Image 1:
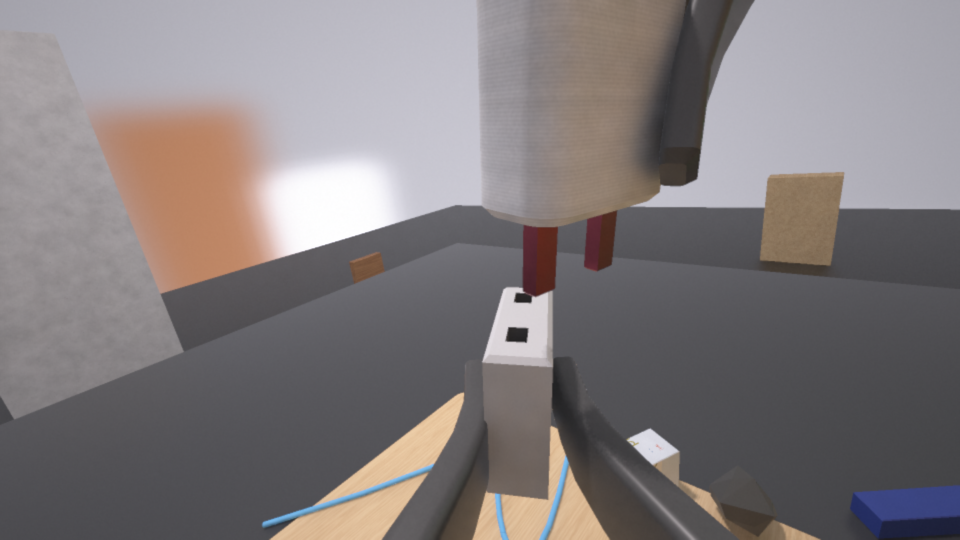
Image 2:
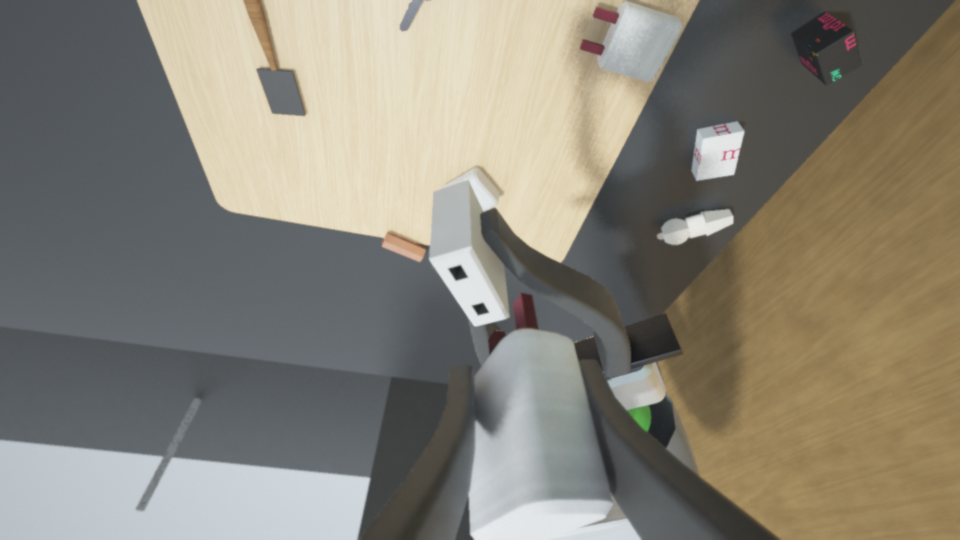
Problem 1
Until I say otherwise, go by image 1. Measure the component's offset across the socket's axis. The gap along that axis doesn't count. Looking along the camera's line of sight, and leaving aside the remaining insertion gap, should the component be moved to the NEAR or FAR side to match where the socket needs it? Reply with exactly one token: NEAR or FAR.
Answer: FAR

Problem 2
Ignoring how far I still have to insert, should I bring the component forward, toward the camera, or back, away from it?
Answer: I should bring it back.

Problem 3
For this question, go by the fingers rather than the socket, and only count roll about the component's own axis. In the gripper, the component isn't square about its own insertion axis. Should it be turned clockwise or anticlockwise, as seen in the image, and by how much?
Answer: anticlockwise, 23°

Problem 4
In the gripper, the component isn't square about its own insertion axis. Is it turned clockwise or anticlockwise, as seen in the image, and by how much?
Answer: clockwise, 23°

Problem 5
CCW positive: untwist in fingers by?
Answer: +23°

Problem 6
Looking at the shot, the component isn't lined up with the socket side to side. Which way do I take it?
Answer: Left

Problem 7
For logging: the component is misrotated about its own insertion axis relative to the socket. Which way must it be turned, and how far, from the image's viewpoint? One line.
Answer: counterclockwise 41 degrees

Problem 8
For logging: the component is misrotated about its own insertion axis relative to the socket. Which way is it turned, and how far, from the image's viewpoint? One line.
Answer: clockwise 41 degrees

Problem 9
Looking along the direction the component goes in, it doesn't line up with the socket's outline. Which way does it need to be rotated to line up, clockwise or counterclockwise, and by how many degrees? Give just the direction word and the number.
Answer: counterclockwise 41

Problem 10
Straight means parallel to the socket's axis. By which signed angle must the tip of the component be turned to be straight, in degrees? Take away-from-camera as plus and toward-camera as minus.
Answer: -2°
